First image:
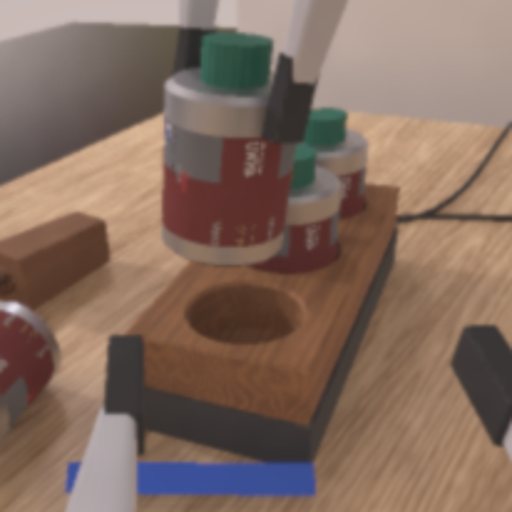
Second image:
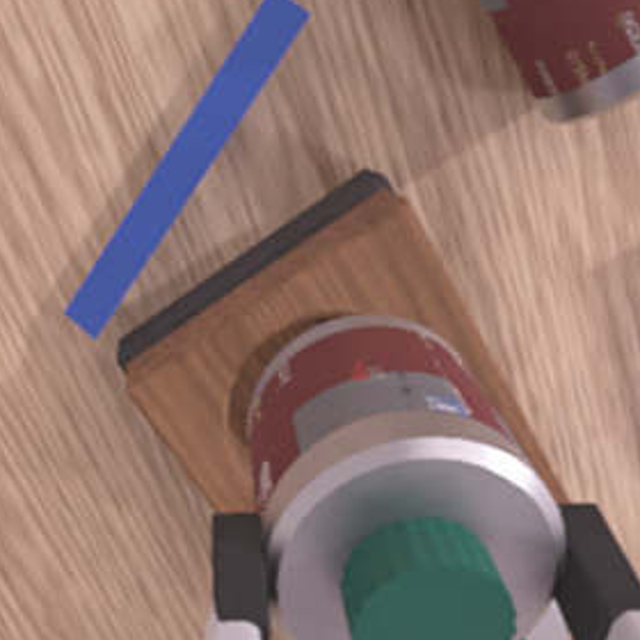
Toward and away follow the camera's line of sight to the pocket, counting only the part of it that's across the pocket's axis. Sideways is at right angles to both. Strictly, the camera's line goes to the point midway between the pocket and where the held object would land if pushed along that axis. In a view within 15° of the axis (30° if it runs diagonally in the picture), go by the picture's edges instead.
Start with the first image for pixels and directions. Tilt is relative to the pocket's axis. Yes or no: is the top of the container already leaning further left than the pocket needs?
no
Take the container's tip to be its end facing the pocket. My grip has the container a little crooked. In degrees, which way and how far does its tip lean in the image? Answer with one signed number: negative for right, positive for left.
6°
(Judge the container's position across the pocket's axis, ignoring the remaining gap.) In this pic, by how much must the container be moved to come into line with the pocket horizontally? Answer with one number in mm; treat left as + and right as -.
-8.4 mm
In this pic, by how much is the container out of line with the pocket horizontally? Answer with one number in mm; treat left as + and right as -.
+8.4 mm
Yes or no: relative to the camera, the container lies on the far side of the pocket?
No
